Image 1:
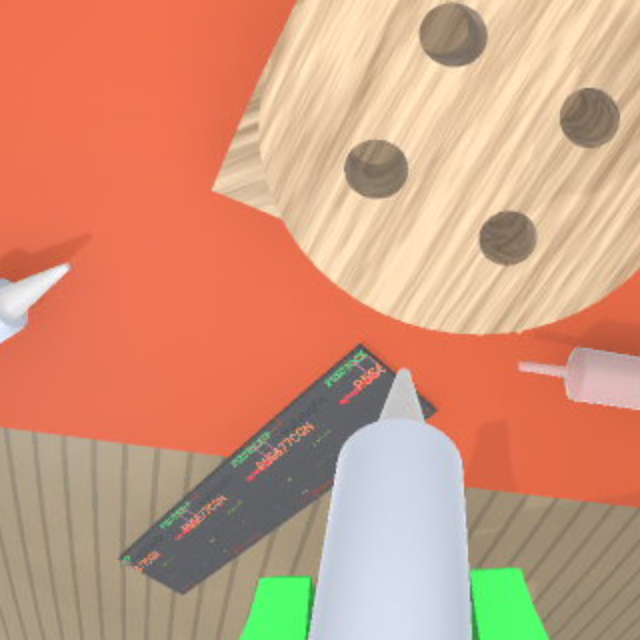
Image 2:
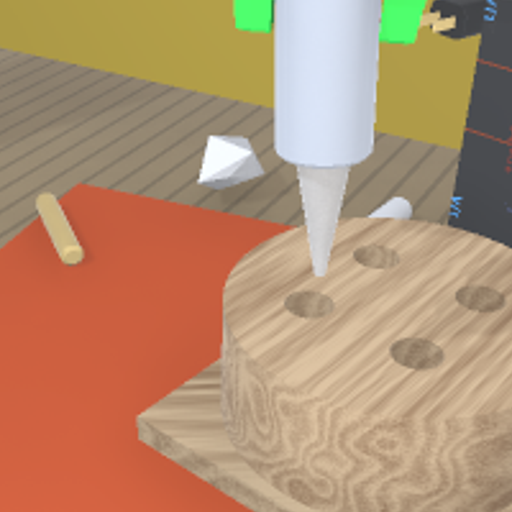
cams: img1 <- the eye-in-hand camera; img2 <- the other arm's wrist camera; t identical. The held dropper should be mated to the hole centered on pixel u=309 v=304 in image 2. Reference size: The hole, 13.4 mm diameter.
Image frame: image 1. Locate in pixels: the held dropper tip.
(403, 373)

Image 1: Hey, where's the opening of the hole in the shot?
(376, 169)

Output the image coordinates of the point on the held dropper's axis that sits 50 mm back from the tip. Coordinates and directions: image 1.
(394, 569)

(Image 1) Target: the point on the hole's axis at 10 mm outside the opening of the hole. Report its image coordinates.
(376, 183)

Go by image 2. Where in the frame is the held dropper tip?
(319, 273)

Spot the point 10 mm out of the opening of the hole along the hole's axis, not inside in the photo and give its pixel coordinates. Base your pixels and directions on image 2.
(311, 272)

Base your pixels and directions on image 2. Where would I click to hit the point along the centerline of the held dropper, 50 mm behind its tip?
(327, 45)

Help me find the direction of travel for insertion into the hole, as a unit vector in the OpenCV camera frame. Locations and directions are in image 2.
[0.00, 0.81, 0.58]

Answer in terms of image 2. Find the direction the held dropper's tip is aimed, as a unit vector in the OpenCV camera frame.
[0.04, 0.85, 0.53]

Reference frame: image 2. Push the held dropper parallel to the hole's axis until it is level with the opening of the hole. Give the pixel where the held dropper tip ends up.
(310, 379)

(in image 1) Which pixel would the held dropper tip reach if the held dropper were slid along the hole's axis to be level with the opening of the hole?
(398, 301)

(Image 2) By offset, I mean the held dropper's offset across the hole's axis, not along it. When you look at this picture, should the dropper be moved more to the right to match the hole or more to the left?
left

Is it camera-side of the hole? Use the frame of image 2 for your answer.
Yes.

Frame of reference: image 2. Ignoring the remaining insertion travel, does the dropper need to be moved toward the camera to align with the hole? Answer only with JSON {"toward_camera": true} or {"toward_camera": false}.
{"toward_camera": false}

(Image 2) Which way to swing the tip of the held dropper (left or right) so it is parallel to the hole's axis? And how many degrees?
Left, 3°

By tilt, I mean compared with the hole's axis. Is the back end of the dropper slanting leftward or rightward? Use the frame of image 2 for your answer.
It slants leftward.

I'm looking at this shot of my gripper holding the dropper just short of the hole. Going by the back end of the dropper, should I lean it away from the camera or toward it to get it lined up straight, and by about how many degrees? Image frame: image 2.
Toward the camera, 4°

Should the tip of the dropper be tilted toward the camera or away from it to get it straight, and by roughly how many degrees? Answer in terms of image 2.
Away from the camera, 4°
